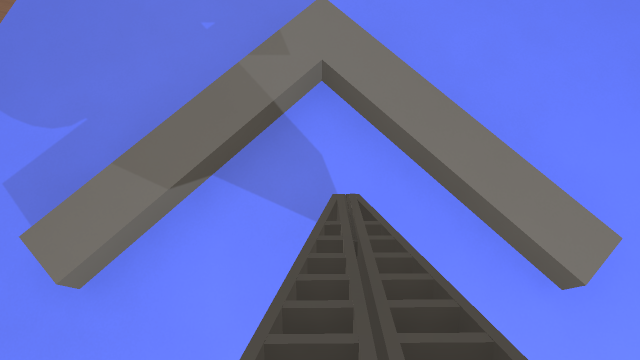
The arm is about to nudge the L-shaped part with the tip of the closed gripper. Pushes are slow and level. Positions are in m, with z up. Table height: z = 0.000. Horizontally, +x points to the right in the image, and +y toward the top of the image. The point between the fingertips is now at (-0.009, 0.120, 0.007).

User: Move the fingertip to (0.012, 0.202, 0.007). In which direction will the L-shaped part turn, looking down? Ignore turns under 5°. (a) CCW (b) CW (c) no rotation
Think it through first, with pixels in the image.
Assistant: The push goes from (345, 214) to (394, 17).
In the image, it goes mostly up.
The center of mass is at (321, 140).
The push's line passes right of the center of mass.
Pushing up, right of the center of mass, turns it counterclockwise.
Answer: a

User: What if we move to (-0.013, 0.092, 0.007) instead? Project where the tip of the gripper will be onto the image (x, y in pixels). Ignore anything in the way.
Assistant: (337, 300)

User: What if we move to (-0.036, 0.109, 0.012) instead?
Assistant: (264, 243)

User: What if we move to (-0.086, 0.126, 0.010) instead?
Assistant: (119, 194)

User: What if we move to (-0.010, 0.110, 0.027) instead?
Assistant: (349, 229)
